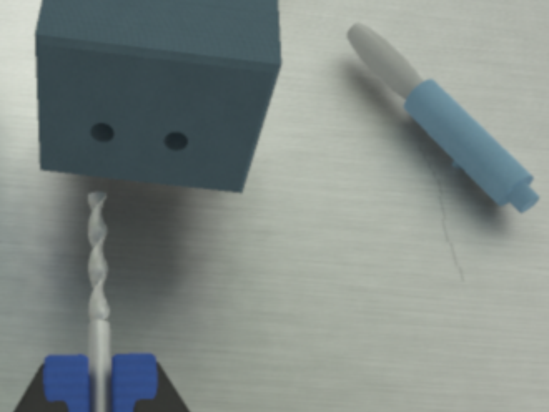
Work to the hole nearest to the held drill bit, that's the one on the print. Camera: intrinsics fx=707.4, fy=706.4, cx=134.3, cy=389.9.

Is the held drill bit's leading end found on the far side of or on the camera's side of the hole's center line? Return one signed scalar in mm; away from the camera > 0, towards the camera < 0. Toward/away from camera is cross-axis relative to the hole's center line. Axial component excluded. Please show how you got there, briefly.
Leading end at (97, 195), hole at (102, 132)
Gap along the axis ≈ 12.8 mm
Pushed straight in, it lands at (103, 146)
Its miss has a component of 13.5 px away from the camera
Scale that way ≈ 4.08 px/mm
Offset = 13.5 / 4.08 = 3.3 mm
Answer: 3.3
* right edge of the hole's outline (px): (114, 134)
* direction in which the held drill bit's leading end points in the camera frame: [-0.04, -0.87, 0.48]
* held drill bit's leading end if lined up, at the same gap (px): (96, 181)
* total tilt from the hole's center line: 6 degrees
